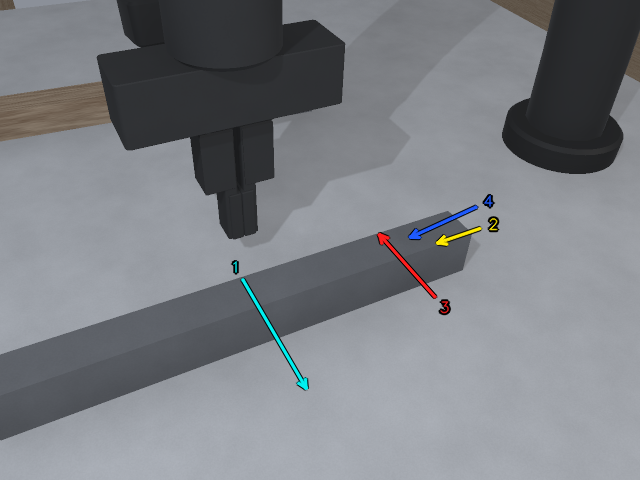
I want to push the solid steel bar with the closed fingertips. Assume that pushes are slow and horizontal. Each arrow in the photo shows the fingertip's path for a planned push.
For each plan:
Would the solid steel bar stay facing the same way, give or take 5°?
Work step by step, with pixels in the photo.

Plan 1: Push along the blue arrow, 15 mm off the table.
Center of mass: (256, 309)
Path: (476, 207) to (410, 237)
The line of the push goes through the center of mass.
That leaves almost no lever to turn it.
Answer: Yes
